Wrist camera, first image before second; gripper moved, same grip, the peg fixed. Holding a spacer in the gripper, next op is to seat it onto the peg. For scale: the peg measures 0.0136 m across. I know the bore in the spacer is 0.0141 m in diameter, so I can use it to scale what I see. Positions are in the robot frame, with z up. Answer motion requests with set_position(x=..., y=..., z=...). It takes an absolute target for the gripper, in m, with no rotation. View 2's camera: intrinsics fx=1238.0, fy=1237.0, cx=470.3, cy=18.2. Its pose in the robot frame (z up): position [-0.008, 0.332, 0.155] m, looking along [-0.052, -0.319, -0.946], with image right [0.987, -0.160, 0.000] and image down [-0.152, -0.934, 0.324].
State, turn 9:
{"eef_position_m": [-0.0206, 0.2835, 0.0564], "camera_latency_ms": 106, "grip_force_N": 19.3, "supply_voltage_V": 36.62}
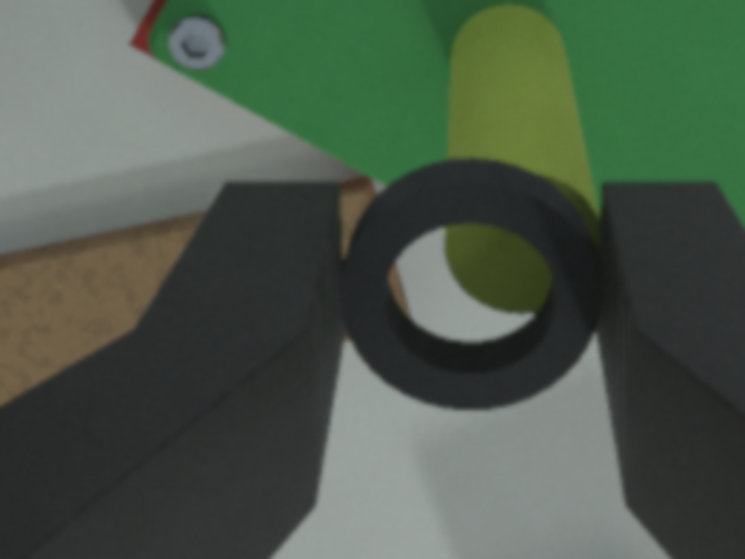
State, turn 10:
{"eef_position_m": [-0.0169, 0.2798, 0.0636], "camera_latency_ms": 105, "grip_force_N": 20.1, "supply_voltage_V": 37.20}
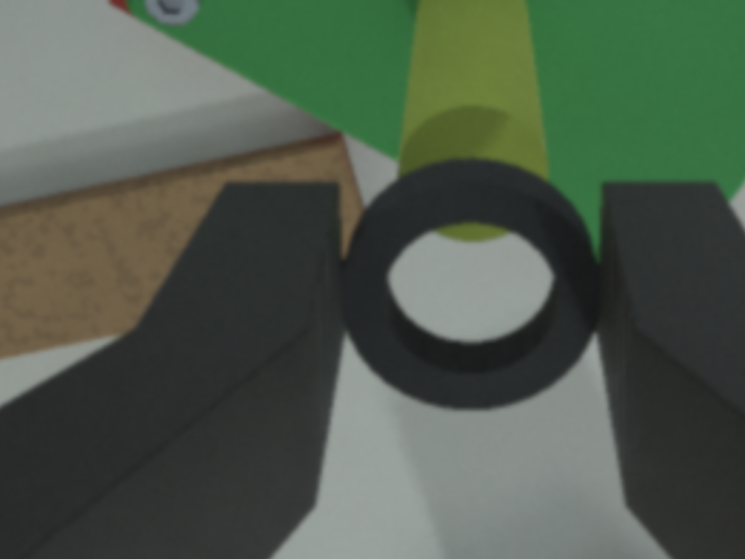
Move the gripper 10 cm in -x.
set_position(x=-0.1169, y=0.2798, z=0.0636)
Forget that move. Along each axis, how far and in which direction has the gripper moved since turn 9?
[0.0037, -0.0037, 0.0072]
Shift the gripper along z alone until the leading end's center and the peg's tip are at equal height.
set_position(x=-0.0169, y=0.2798, z=0.0563)
